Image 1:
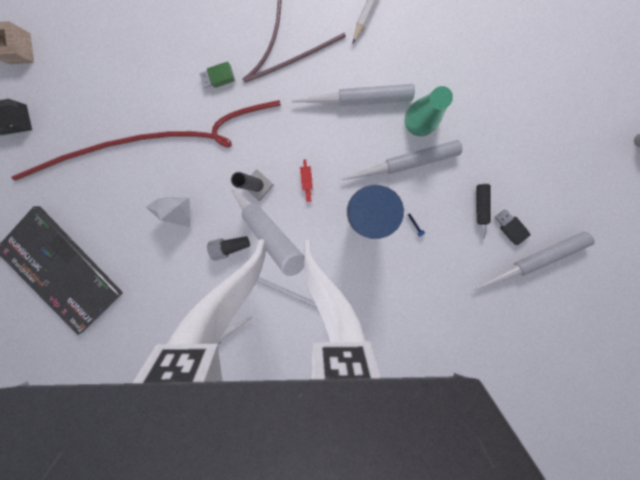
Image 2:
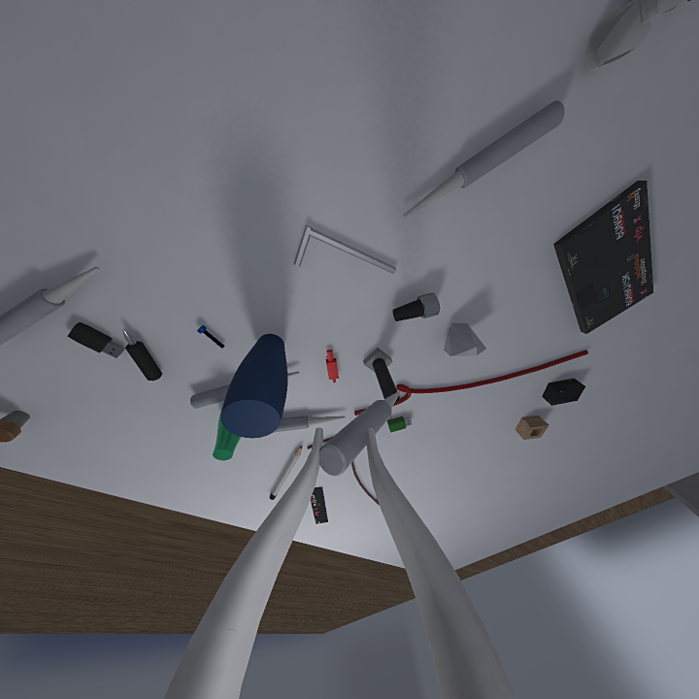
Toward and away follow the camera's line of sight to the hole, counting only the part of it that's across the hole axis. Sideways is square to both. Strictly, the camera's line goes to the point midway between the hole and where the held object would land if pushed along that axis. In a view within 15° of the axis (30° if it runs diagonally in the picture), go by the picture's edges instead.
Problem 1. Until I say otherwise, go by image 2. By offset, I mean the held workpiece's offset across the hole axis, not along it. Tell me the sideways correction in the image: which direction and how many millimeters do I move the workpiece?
Left, 7.8 mm
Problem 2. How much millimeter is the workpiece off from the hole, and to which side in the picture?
7.8 mm to the right
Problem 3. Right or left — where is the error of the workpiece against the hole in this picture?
Right
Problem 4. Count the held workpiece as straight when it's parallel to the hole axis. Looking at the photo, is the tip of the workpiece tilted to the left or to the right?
To the right.
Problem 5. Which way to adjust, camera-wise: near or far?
Far.
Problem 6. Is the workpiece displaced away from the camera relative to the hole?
No
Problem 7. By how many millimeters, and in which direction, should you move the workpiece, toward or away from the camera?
6.2 mm away from the camera
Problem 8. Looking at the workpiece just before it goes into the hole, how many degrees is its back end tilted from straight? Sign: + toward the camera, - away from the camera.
+38°
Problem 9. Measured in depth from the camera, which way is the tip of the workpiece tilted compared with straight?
Away from the camera
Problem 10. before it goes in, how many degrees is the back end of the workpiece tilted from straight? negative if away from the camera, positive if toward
+38°
